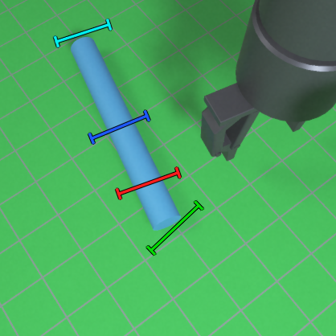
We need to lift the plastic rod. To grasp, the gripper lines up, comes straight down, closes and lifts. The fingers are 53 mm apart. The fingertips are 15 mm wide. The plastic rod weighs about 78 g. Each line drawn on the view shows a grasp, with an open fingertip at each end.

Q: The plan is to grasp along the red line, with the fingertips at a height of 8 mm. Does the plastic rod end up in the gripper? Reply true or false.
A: true
